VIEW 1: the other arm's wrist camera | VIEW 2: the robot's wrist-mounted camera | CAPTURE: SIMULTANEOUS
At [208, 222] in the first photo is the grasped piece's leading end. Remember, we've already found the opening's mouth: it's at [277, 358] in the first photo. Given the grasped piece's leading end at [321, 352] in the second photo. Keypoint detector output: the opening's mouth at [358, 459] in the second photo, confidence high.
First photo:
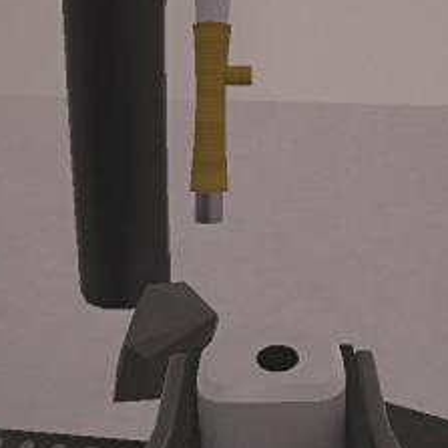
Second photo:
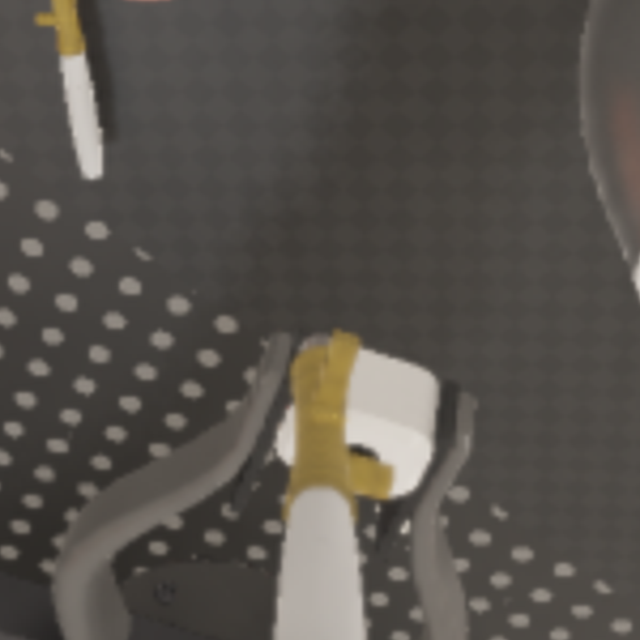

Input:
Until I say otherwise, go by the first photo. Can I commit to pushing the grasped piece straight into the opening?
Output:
Not yet. Tilt the grasped piece's rear end 3 degrees to the left and 18 degrees nearer to the camera, pivoting on its tip. Shift the grasped piece 11.6 mm to the right and 30.3 mm nearer to the camera. Then slide it straight in.
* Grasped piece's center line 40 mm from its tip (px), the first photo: [212, 30]
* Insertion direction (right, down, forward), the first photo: [0.03, 0.97, 0.22]
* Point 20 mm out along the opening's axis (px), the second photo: [342, 559]
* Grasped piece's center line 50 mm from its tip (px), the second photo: [320, 560]
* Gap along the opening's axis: 10.8 mm
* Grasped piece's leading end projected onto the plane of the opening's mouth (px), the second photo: [331, 303]
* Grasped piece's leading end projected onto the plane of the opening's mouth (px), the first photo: [210, 270]
